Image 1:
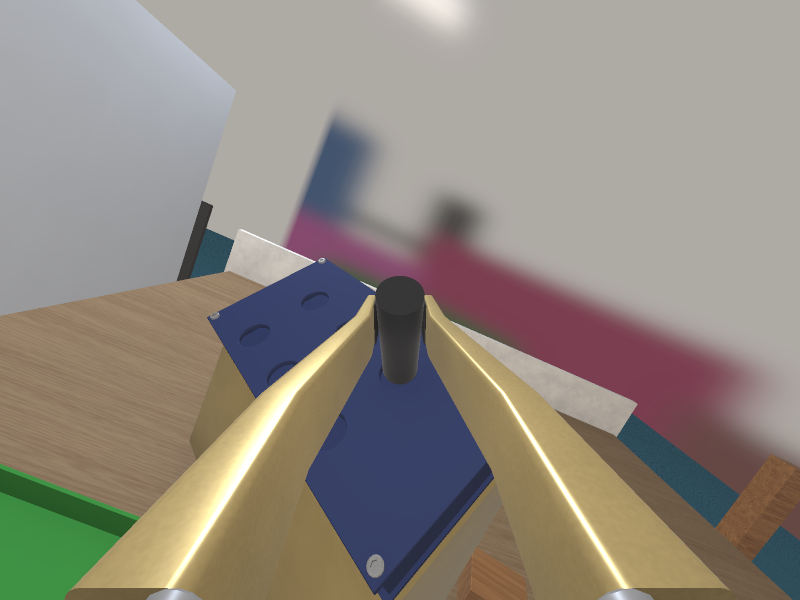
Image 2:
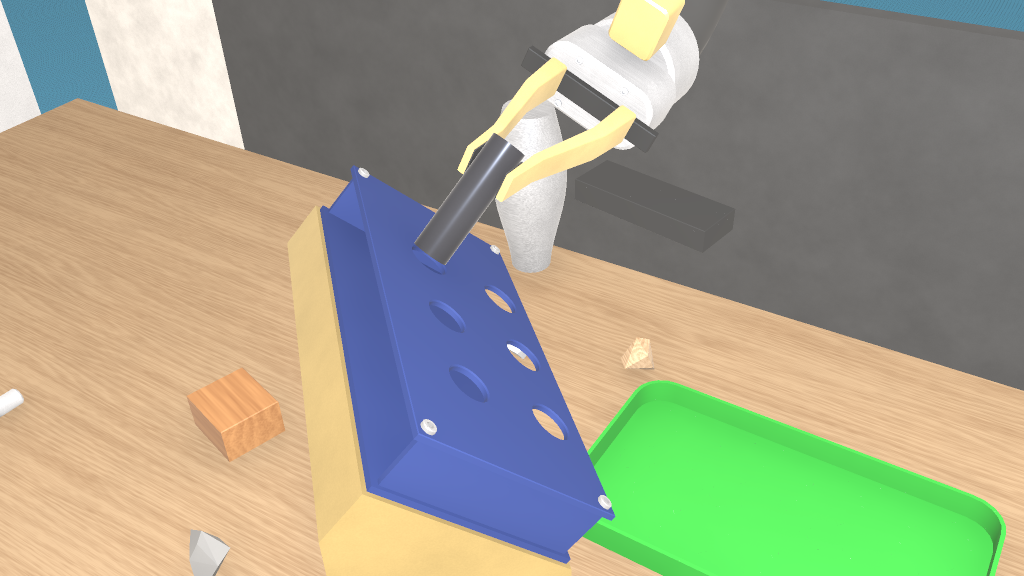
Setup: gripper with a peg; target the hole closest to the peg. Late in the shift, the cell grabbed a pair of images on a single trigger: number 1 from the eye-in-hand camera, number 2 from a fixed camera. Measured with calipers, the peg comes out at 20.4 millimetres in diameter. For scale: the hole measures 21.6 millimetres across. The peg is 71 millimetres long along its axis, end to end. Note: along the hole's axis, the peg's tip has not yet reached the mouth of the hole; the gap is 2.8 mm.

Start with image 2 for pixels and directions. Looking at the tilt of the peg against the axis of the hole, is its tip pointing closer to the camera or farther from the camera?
closer

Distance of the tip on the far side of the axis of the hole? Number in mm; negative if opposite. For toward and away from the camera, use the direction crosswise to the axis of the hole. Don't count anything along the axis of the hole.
-0.5

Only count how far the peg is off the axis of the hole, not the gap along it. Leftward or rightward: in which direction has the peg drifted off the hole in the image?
Leftward

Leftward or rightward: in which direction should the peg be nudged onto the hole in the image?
Rightward
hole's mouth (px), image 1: [397, 372]
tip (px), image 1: [399, 368]
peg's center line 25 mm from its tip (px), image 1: [399, 348]
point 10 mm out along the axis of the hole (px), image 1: [395, 361]
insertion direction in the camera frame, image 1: [0.12, 0.76, 0.64]
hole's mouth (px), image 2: [429, 259]
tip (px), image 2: [429, 253]
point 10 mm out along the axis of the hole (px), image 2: [440, 246]
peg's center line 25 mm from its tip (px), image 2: [457, 215]
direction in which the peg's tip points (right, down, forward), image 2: [-0.59, 0.80, 0.07]
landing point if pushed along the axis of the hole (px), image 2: [426, 257]
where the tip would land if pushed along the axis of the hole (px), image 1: [400, 371]
